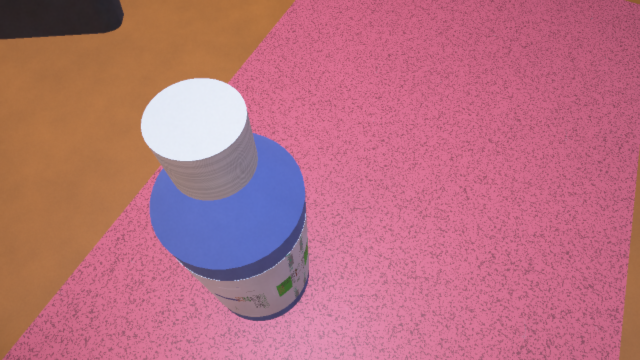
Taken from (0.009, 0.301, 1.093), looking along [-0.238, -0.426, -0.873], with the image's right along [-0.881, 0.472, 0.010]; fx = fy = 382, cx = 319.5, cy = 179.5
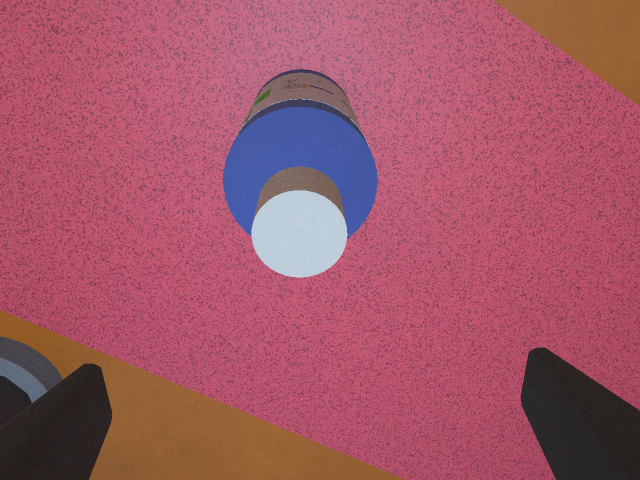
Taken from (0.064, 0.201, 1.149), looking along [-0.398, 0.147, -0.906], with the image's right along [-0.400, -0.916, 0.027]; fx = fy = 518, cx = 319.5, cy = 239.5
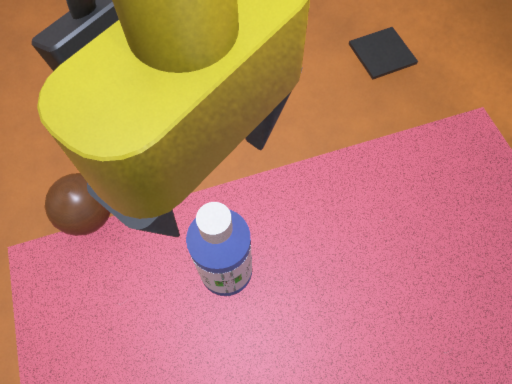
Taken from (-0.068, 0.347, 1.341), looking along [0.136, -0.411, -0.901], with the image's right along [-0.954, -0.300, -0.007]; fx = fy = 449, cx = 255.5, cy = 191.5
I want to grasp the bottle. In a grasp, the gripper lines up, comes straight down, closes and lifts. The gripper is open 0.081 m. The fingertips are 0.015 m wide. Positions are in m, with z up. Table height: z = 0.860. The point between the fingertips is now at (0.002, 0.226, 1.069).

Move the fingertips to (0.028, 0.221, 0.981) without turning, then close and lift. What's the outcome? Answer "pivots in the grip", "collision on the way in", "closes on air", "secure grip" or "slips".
slips
